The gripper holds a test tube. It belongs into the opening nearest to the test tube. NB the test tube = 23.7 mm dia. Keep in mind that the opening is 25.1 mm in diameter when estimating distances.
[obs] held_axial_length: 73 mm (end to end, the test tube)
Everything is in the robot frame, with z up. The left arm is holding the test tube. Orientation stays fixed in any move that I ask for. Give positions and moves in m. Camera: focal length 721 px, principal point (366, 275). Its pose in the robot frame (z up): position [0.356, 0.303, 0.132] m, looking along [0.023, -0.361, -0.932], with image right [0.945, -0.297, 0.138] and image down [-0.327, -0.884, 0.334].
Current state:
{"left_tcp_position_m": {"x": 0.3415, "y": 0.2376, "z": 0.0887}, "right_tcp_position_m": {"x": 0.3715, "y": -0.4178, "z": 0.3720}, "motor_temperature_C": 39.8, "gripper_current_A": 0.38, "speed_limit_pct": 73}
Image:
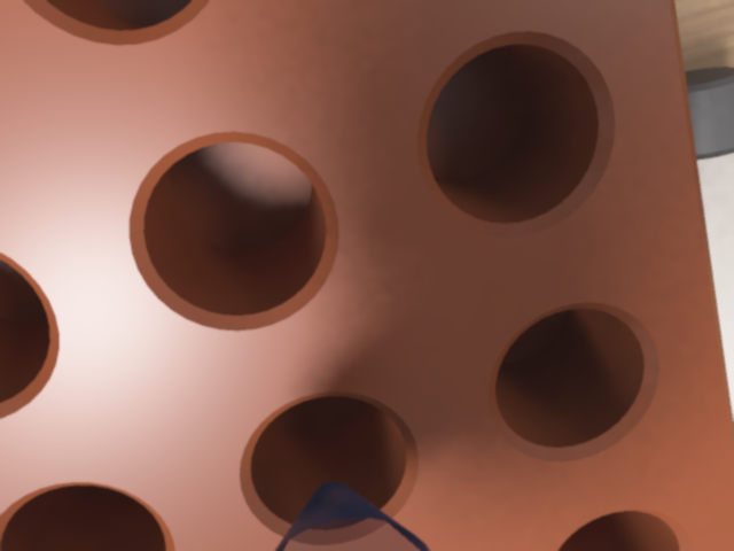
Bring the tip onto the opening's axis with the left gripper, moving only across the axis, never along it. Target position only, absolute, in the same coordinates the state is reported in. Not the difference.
{"x": 0.3420, "y": 0.2379, "z": 0.0887}
